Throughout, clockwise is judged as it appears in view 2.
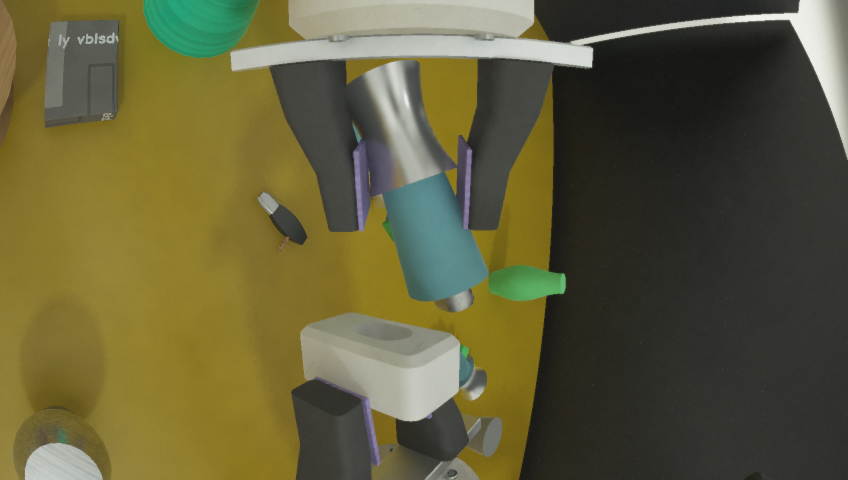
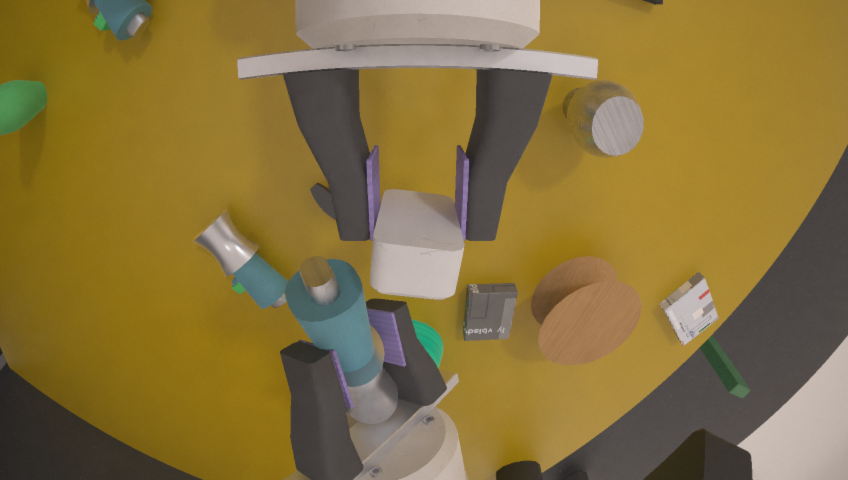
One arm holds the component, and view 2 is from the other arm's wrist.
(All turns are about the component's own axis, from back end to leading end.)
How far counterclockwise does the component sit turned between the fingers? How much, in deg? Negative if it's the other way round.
-26
